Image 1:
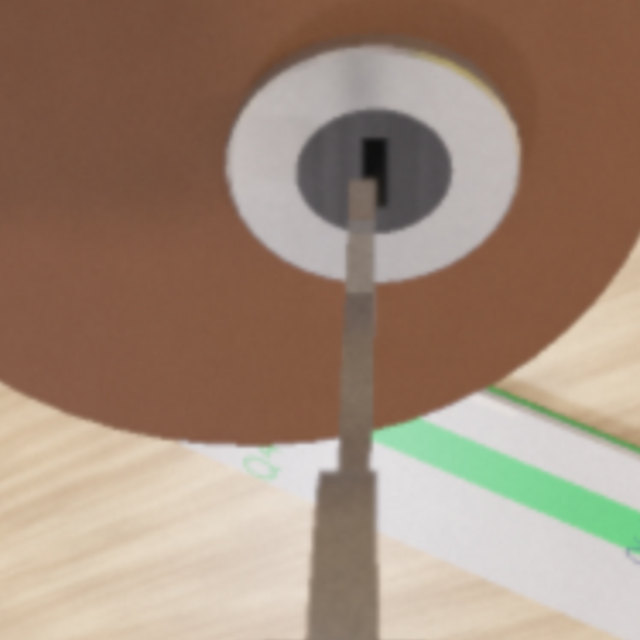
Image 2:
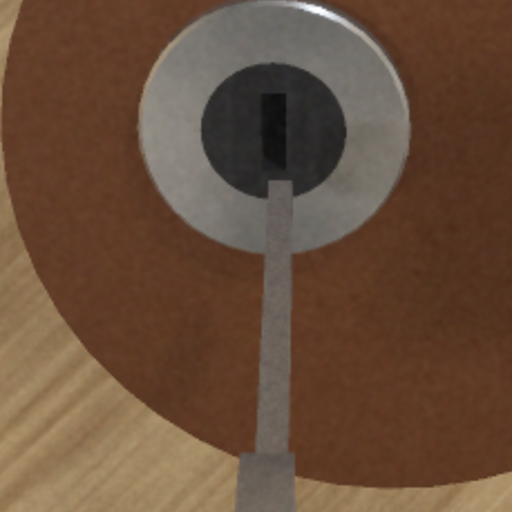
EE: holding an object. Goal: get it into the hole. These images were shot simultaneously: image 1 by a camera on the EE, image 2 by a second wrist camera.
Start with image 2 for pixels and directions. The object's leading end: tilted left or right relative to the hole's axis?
left
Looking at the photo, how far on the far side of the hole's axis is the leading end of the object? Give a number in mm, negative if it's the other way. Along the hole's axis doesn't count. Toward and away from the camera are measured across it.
3
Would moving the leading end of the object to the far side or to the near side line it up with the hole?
near side
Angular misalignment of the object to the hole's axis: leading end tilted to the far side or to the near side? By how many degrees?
near side, 7°
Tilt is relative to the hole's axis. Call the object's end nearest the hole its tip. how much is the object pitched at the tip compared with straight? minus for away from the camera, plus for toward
+7°
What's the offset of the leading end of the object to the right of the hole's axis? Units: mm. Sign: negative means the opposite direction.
1
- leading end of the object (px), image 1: (363, 195)
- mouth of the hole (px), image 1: (374, 173)
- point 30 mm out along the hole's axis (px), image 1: (385, 492)
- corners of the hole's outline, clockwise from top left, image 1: (360, 137), (387, 137), (387, 207), (361, 208)
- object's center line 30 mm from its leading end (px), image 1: (353, 500)
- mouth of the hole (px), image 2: (273, 131)
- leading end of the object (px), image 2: (281, 195)
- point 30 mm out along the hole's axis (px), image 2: (247, 320)
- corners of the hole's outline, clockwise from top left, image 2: (260, 93), (285, 93), (285, 170), (261, 169)
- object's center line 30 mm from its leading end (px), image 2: (272, 477)
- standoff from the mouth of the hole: 6 mm
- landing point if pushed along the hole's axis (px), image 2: (284, 163)
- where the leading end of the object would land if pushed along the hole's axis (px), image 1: (361, 143)
